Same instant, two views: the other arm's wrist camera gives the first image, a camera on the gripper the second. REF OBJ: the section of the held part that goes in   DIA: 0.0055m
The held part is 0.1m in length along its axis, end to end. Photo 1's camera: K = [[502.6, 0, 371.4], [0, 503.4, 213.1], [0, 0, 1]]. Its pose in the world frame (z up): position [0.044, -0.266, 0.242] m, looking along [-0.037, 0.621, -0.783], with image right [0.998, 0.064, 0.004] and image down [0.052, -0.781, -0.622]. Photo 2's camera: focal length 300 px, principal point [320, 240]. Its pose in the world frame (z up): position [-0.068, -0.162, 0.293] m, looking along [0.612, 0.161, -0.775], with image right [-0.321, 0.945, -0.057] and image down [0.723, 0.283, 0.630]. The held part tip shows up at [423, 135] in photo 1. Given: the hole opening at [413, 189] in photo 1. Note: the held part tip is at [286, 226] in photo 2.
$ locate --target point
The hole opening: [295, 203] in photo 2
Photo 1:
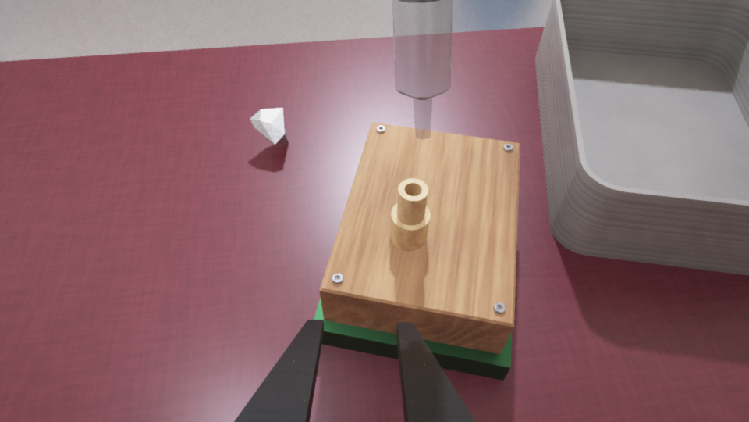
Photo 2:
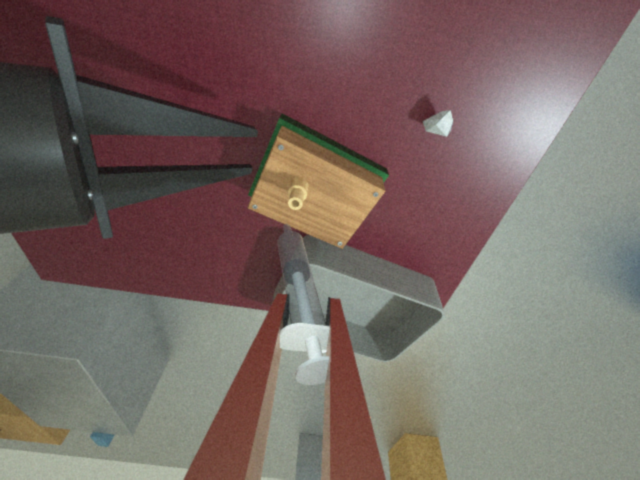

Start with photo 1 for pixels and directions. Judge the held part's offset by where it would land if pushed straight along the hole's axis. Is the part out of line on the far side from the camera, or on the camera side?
On the camera side, 2.1 mm.
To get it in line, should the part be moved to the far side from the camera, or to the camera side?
To the far side from the camera, 2.1 mm.
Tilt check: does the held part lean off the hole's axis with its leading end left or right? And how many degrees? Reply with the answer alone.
6° right
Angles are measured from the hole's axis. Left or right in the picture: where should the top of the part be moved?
Right
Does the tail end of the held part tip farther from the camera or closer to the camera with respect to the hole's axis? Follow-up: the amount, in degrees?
14° farther
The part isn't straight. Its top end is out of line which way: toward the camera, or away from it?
away
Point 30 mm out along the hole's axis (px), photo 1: [420, 123]
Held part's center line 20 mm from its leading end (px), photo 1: [422, 71]
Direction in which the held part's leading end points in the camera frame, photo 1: [0.07, 0.80, 0.59]
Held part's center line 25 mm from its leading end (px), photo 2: [292, 251]
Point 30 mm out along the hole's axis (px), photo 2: [289, 228]
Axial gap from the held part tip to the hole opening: 26.9 mm
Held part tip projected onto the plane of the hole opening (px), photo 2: [292, 204]
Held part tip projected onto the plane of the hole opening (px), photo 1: [416, 194]
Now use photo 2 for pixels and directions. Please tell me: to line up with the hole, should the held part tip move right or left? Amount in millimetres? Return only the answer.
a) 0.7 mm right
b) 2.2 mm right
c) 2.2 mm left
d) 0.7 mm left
b
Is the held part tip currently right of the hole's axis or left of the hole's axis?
Left
